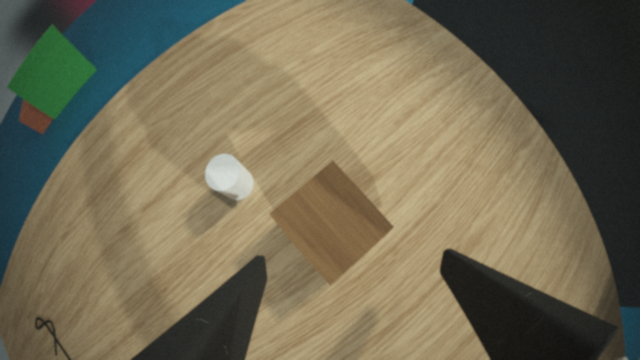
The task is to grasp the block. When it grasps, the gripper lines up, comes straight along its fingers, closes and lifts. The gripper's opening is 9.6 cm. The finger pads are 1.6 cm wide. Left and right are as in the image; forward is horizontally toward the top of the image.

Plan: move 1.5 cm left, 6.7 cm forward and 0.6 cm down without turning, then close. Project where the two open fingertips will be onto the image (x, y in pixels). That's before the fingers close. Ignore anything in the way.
(248, 152) and (405, 151)

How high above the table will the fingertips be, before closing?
3.2 cm

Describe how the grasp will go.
It slips out as the fingers close.
